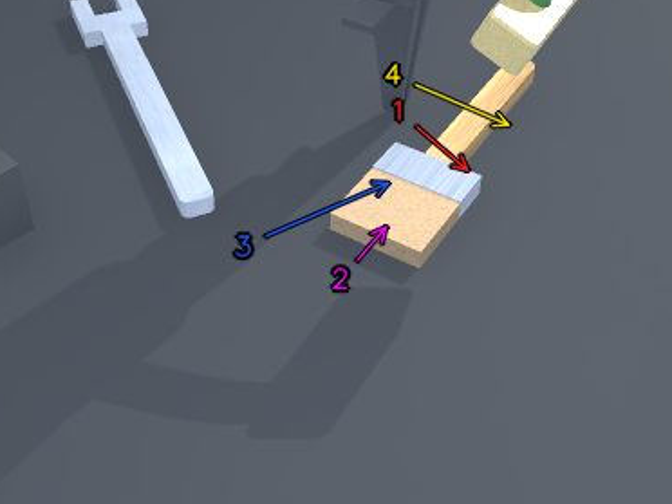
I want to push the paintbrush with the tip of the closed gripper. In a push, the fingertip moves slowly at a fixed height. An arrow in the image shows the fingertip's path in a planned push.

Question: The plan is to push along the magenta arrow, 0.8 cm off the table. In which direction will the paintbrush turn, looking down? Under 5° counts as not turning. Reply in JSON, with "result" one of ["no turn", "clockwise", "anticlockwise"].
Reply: {"result": "no turn"}
